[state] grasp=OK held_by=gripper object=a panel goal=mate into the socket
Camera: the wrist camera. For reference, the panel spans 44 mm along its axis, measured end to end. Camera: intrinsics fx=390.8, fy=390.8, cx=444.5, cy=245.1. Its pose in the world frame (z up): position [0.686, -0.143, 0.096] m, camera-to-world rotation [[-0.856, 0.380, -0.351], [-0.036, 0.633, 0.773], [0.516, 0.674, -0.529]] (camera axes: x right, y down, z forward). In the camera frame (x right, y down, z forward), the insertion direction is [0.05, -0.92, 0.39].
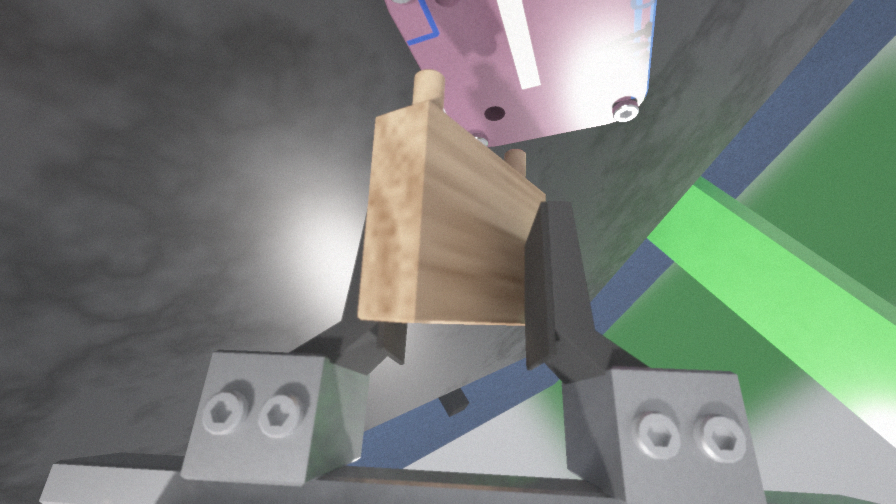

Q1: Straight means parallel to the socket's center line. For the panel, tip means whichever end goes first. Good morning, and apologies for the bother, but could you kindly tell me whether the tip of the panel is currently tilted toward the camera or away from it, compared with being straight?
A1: Toward

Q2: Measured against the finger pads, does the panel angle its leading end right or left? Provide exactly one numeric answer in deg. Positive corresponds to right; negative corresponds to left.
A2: 1

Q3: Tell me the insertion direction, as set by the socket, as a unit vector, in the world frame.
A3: [-0.53, -0.28, -0.80]

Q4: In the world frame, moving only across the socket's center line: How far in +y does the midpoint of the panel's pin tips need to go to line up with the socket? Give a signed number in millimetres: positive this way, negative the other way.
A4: 2.8

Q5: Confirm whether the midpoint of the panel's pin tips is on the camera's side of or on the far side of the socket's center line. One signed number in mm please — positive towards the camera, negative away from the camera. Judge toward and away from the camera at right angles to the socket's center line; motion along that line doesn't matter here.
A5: 2.8

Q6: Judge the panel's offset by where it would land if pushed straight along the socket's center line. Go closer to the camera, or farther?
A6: Farther.

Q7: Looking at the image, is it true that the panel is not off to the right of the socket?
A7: No

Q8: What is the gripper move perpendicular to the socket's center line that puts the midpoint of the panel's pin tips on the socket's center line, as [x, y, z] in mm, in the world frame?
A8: [0.6, 2.8, -1.4]

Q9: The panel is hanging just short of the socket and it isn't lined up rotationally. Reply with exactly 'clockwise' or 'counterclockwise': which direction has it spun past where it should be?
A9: counterclockwise

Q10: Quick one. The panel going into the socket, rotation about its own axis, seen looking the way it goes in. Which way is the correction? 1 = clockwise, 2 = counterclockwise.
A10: 1

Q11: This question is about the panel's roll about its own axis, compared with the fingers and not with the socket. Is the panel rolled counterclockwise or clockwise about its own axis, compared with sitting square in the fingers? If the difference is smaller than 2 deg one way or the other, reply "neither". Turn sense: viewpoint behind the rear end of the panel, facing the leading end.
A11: Counterclockwise

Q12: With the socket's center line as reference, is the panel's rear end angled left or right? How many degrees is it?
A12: 1 deg left

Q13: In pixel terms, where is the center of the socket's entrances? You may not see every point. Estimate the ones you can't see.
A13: [474, 63]

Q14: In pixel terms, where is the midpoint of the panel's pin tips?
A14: [480, 121]

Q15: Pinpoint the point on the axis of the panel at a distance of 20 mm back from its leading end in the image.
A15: [476, 209]

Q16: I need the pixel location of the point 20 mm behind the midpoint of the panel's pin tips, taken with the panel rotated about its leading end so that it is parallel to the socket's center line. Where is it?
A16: [478, 201]

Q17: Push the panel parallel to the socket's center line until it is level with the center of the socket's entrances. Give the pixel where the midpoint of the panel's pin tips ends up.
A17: [481, 53]
